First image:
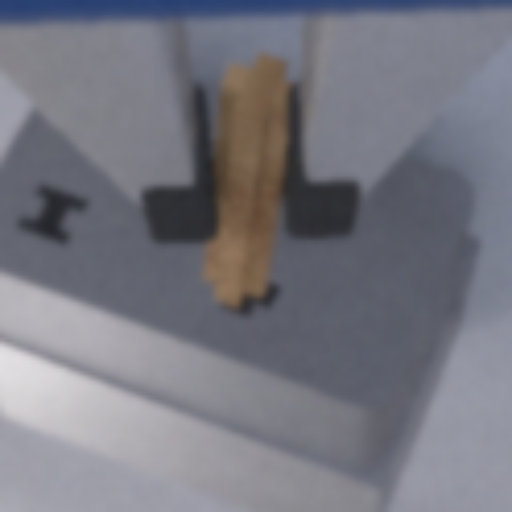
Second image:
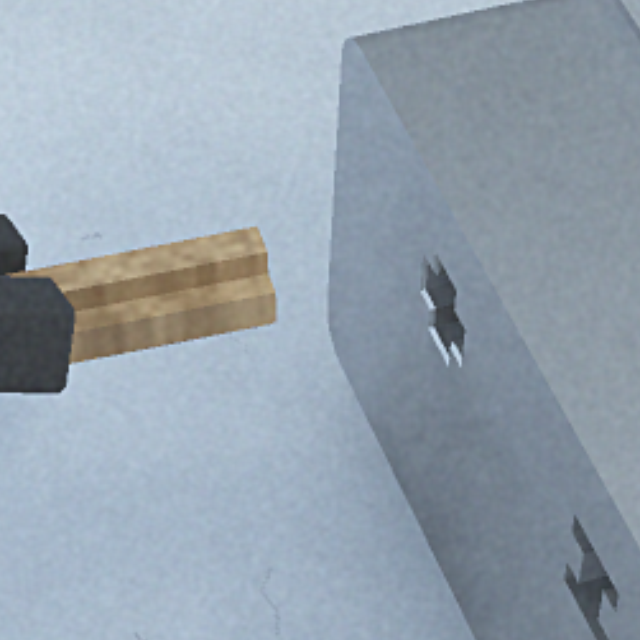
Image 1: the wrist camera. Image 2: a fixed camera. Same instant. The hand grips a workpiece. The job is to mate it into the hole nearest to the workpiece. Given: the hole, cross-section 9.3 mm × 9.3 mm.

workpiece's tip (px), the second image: (264, 275)
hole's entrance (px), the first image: (247, 285)
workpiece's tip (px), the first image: (236, 278)
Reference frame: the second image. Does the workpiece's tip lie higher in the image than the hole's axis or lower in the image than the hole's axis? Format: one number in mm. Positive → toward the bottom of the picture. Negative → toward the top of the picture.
-6.6
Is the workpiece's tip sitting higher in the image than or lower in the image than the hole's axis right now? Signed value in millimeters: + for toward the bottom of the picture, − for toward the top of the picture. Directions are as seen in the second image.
-6.6
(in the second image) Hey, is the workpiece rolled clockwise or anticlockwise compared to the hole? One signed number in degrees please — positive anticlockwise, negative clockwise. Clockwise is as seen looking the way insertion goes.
5
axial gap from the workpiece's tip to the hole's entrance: 16.5 mm
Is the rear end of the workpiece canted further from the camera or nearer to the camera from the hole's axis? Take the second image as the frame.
further
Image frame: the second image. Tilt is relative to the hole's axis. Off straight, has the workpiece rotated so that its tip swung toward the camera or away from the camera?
Toward the camera
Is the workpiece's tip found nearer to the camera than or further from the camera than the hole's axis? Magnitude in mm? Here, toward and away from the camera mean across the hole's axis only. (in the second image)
nearer, 4.5 mm
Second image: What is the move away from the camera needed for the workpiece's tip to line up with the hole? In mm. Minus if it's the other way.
4.5
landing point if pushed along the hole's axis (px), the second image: (439, 234)
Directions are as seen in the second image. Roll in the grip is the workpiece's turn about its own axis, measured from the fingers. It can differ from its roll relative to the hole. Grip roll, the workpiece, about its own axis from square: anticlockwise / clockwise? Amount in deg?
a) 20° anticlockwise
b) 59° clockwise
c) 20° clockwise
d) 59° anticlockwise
c
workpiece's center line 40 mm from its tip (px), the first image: (259, 106)
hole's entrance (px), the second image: (442, 309)
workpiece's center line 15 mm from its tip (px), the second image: (96, 308)
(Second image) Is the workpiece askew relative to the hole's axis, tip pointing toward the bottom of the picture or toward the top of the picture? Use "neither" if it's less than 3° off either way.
neither
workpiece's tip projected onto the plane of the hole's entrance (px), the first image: (239, 331)
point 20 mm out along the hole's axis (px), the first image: (244, 215)
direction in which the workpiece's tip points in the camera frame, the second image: [0.97, -0.19, 0.14]
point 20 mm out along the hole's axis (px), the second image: (232, 360)
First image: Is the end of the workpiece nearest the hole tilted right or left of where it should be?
left
